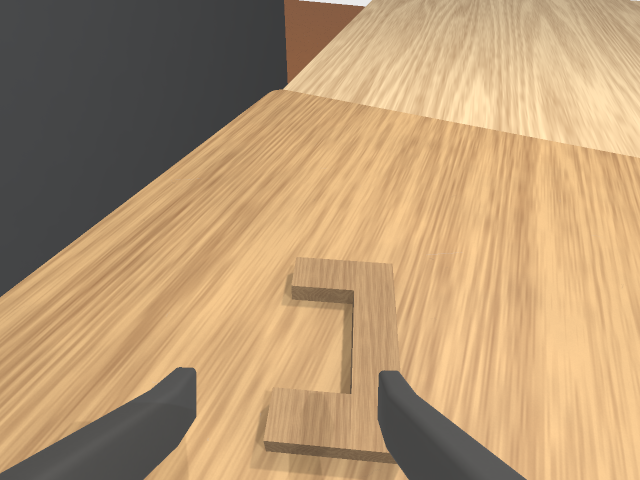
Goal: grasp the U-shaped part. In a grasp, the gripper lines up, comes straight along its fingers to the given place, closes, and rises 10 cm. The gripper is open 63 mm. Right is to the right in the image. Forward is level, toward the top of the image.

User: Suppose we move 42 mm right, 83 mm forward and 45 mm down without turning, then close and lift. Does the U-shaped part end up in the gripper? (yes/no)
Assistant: no

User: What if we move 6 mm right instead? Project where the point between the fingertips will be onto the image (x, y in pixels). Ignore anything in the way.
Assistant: (305, 395)

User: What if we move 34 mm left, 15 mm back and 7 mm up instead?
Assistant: (171, 434)

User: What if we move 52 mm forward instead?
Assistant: (294, 280)
